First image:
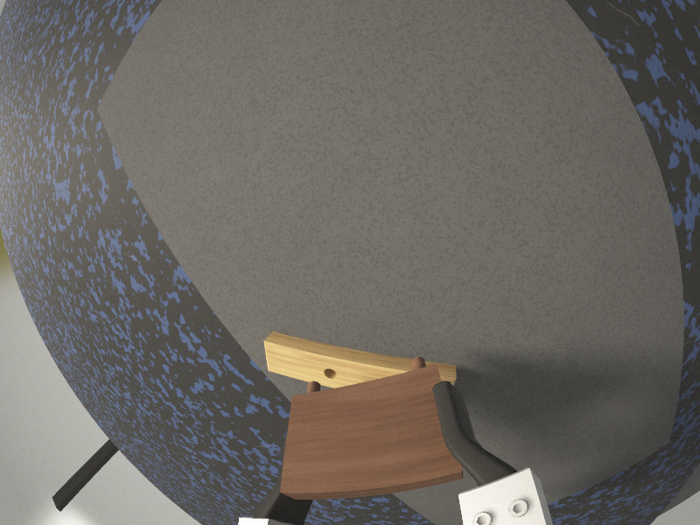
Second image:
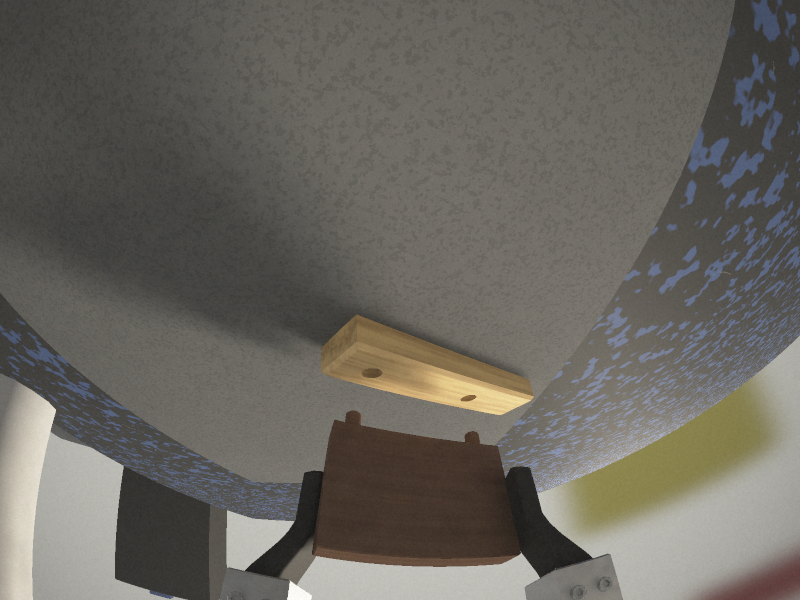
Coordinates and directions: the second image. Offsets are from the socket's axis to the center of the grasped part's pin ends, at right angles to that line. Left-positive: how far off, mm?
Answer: 5.7 mm

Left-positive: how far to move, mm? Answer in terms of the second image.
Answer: -5.7 mm

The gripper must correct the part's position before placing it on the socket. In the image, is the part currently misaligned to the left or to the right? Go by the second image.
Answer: To the left

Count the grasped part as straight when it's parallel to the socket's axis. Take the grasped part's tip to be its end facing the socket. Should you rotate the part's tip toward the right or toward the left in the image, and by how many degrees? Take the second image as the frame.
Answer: Toward the left, 3°

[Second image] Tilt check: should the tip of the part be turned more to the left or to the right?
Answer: left

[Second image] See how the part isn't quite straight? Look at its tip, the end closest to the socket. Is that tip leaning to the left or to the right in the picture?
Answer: Right

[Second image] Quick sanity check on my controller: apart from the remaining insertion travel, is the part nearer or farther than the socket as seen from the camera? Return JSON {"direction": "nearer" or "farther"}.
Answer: {"direction": "farther"}

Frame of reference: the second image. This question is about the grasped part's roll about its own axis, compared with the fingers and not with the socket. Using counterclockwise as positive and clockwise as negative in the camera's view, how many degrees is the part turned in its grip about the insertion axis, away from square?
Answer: -17°

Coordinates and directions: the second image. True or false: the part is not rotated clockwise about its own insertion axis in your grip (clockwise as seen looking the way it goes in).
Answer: False

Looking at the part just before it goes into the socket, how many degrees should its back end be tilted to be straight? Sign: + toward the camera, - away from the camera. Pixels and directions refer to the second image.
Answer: -19°

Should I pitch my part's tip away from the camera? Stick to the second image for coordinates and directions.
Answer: No.

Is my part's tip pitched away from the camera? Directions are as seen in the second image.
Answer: Yes.

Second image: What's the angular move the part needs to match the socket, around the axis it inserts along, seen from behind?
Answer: 21 degrees clockwise

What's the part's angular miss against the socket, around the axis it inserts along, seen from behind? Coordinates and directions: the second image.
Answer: 21 degrees counterclockwise
